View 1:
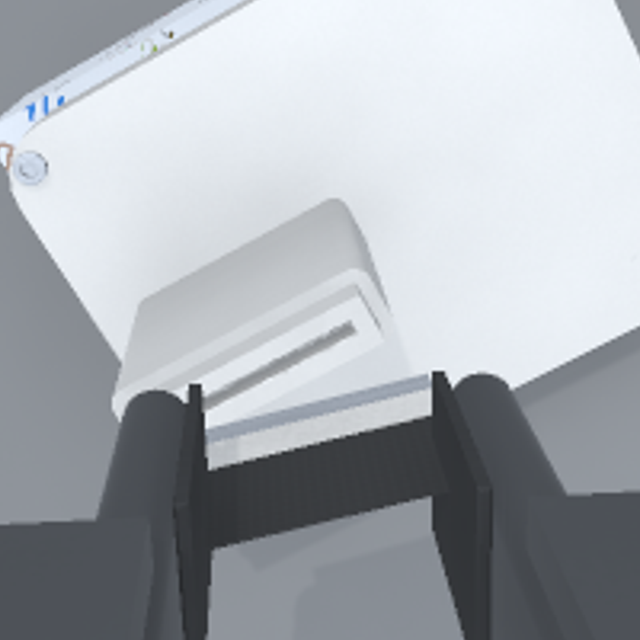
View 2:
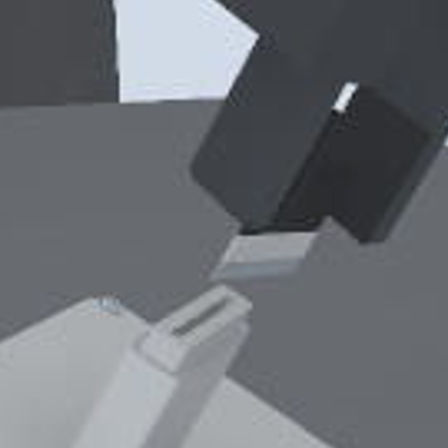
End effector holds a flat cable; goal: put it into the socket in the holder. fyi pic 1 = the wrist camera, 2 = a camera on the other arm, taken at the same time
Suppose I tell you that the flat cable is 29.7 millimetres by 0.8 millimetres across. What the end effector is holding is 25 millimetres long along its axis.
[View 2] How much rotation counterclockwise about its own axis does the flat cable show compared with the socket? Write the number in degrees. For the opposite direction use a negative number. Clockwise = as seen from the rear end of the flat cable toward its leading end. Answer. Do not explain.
-14
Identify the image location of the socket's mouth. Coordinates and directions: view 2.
(205, 314)
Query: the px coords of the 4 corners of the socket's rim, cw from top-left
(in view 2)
(171, 331), (229, 294), (236, 299), (179, 337)
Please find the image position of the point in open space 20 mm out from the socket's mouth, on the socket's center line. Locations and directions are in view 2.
(255, 227)
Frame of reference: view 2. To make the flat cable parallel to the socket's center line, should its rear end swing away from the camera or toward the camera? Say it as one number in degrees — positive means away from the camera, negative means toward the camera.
0
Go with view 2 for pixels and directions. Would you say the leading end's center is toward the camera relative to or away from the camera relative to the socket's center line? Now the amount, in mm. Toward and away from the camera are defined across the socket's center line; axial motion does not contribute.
away, 6.7 mm
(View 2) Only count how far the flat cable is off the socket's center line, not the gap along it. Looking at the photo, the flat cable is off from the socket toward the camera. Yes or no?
No
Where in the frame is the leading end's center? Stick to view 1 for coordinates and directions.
(313, 404)
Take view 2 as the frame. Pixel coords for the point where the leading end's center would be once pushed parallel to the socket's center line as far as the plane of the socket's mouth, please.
(231, 314)
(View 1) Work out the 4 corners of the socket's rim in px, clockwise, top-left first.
(149, 427), (349, 322), (356, 334), (156, 437)
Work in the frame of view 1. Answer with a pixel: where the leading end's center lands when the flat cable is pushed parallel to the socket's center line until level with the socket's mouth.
(309, 373)
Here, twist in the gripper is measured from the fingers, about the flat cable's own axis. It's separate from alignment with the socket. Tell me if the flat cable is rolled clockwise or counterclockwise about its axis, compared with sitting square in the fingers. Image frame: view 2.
counterclockwise
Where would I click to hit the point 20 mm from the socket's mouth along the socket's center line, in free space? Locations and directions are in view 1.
(252, 455)
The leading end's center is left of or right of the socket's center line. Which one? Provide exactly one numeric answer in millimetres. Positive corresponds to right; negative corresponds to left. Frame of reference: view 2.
4.2
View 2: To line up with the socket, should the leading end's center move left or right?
left
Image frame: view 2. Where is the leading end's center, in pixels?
(253, 275)
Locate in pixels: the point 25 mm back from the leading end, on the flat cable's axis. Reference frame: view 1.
(329, 517)
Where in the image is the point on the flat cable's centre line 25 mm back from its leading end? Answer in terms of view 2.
(319, 166)
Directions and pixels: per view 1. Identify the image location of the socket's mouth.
(251, 381)
